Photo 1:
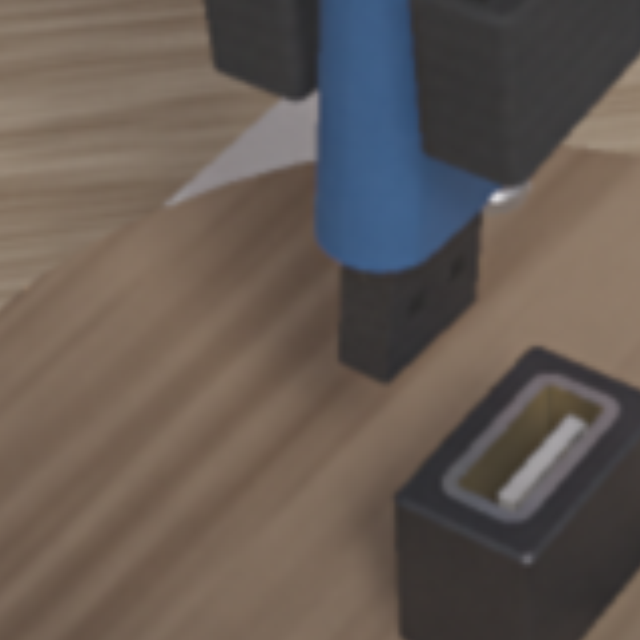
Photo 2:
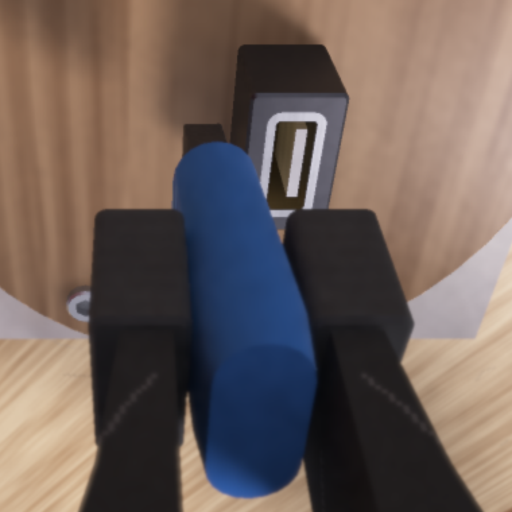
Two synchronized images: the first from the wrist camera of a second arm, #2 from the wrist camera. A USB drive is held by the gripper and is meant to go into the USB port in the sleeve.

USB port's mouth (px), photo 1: [531, 446]
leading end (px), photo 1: [407, 333]
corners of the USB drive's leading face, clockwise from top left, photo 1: [335, 364], [427, 280], [477, 303], [387, 388]
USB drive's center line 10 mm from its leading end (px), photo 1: [413, 226]
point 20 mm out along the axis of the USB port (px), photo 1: [532, 236]
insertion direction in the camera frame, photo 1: [0.08, 0.74, 0.67]
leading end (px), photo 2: [199, 170]
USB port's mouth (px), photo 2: [290, 167]
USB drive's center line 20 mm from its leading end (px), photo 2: [219, 257]
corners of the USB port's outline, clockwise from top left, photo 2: [276, 120], [318, 120], [303, 209], [264, 209]
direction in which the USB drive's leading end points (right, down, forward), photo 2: [-0.03, -0.60, 0.80]
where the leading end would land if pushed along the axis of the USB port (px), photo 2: [198, 154]
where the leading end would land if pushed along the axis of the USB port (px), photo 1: [409, 371]

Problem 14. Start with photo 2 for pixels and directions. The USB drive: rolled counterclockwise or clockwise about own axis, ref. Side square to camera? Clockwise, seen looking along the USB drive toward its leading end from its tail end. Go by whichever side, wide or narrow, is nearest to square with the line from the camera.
clockwise

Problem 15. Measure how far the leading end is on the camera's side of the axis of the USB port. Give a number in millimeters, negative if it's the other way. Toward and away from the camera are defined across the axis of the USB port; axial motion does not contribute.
5

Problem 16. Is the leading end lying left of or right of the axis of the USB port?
left

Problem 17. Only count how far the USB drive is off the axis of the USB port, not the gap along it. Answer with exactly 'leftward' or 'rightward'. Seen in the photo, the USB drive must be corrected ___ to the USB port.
rightward

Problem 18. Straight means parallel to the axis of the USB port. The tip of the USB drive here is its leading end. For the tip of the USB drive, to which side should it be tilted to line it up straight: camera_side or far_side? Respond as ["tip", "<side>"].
["tip", "camera_side"]

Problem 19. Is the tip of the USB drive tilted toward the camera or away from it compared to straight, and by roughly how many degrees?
Away from the camera, 4°
